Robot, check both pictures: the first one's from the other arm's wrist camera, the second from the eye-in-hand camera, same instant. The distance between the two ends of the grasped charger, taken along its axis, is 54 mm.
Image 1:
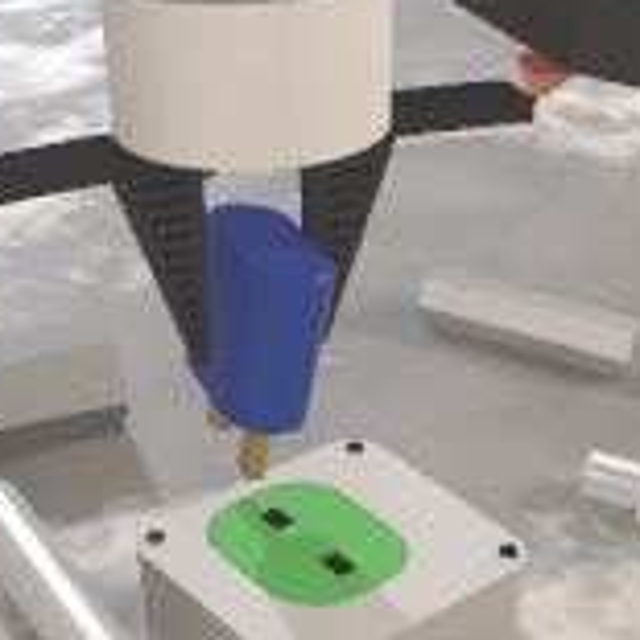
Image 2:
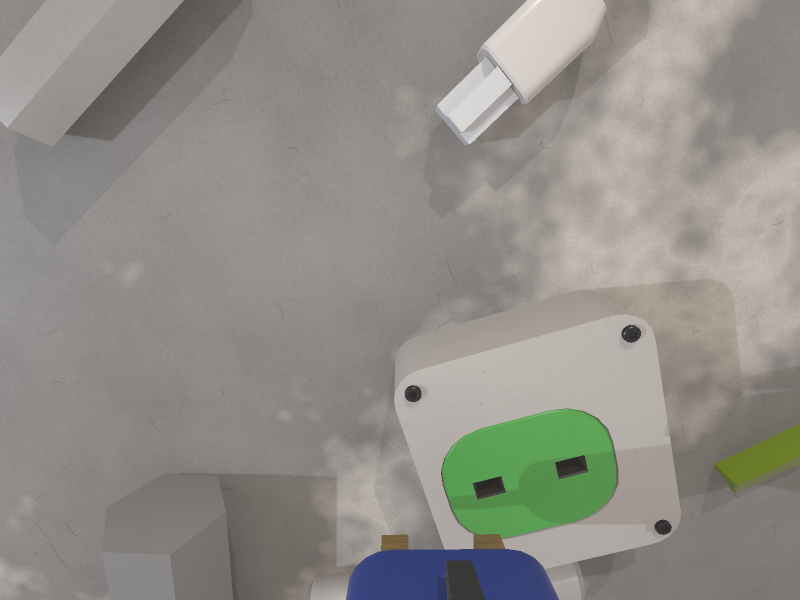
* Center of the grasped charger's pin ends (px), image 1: (233, 449)
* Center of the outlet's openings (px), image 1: (306, 540)
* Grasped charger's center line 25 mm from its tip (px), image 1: (249, 355)
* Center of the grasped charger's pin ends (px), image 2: (440, 540)
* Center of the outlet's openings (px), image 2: (530, 477)
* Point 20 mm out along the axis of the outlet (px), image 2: (556, 540)
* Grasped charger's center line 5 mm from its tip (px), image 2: (442, 555)
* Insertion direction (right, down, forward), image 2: [0.00, -0.28, 0.96]
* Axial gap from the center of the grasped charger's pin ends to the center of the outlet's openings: 12 mm
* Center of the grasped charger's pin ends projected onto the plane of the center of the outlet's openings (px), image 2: (436, 504)
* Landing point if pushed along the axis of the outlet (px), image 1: (235, 491)

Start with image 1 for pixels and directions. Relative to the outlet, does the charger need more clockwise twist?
No.

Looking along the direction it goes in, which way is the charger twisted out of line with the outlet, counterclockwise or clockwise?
It's twisted 17° clockwise out of line.

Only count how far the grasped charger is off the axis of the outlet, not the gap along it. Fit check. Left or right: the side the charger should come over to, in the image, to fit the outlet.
Right

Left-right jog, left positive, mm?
-16 mm

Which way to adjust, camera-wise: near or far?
Near.

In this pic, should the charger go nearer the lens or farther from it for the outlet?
Nearer

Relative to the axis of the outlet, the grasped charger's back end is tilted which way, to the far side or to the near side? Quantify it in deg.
3° to the far side

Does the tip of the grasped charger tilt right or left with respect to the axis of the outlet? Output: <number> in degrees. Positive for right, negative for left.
-11

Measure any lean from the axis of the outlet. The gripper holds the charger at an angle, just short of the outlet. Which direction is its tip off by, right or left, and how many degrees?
Left, 11 degrees

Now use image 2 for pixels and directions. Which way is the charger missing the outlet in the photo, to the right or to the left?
It's missing it to the left.
